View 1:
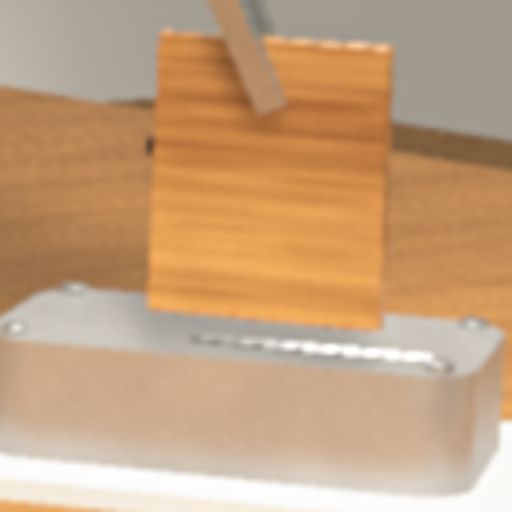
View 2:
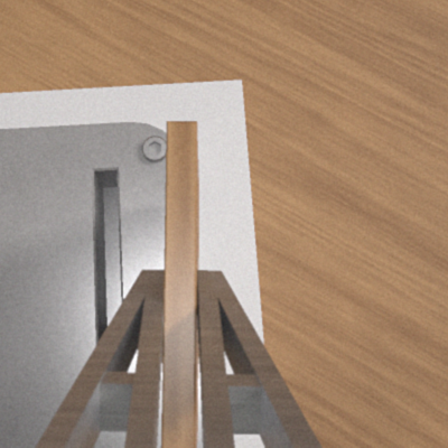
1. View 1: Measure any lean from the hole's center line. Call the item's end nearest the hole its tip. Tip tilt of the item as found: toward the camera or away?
As found, the tip is tilted 2° toward the camera.
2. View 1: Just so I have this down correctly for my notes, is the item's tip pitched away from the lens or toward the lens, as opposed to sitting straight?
Toward
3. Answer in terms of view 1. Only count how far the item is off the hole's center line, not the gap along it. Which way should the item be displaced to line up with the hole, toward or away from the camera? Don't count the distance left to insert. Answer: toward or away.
away
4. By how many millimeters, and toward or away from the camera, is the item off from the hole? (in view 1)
12 mm toward the camera.
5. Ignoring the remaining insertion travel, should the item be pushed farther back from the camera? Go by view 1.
Yes.
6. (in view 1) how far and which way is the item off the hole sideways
7 mm left
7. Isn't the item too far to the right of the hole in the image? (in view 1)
No
